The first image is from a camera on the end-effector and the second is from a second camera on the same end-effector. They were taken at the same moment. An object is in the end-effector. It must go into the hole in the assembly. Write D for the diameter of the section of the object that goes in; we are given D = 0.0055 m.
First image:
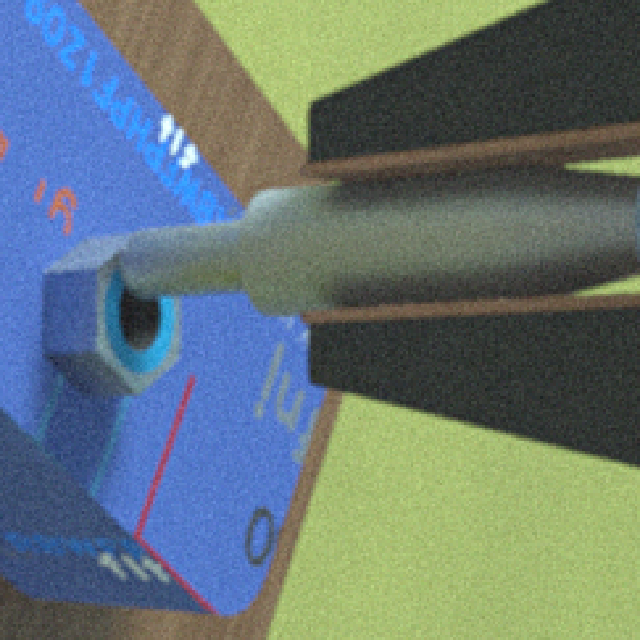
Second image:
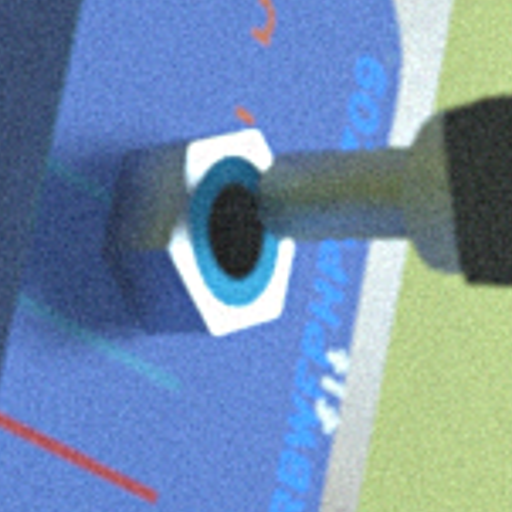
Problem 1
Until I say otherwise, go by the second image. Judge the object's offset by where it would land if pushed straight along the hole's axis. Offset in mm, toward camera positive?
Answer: -4 mm
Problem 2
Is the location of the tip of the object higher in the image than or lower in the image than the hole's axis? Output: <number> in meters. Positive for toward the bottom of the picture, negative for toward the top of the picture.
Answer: -0.002
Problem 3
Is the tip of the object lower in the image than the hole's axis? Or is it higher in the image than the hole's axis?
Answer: higher
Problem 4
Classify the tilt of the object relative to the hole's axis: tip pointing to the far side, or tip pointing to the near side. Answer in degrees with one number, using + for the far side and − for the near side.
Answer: 0
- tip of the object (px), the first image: (132, 265)
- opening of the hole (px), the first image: (139, 314)
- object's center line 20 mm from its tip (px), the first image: (398, 244)
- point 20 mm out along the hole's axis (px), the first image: (399, 299)
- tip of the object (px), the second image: (272, 197)
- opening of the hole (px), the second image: (235, 231)
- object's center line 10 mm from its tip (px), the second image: (430, 192)
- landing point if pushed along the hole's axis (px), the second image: (269, 197)
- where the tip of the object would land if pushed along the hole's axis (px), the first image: (129, 265)
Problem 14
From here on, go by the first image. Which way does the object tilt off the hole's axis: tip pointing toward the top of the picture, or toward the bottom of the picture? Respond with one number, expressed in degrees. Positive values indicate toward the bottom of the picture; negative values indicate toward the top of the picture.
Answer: 0
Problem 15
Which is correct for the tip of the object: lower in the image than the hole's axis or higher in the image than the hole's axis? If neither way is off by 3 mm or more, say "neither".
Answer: higher
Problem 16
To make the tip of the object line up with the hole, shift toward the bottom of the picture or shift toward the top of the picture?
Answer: down
